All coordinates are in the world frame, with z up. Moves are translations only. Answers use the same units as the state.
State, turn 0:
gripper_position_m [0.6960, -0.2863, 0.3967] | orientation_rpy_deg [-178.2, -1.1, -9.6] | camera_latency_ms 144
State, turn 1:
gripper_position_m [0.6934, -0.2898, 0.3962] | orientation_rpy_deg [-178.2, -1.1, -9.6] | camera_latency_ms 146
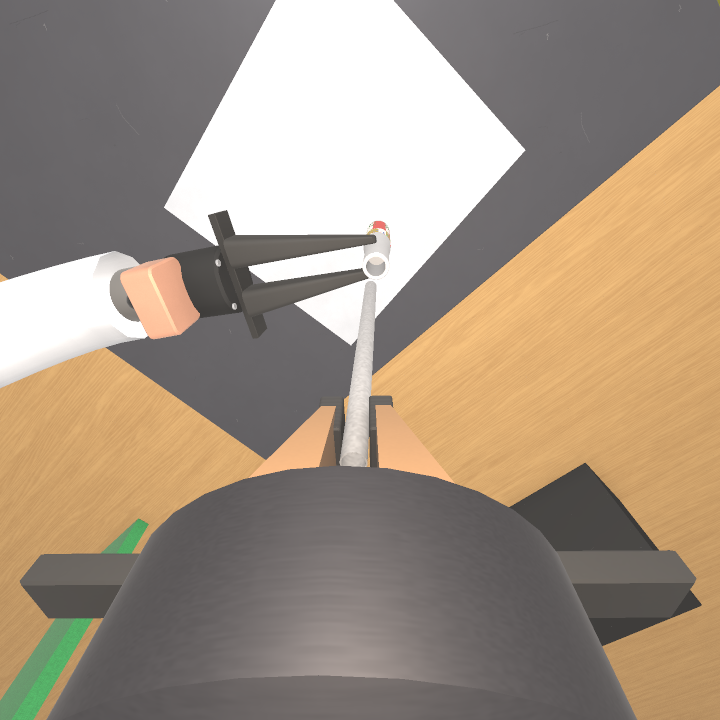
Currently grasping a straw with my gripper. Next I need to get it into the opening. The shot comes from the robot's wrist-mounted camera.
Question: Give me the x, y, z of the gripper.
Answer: [0.6934, -0.2898, 0.3962]

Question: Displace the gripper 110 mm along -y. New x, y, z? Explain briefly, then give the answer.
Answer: Now at [0.6934, -0.2898, 0.3962]
Move by [0.0000, -0.1100, 0.0000]
x: 0.6934 + 0.0000 = 0.6934
y: -0.2898 - 0.1100 = -0.3998
z: 0.3962 + 0.0000 = 0.3962
Final answer: [0.6934, -0.3998, 0.3962]
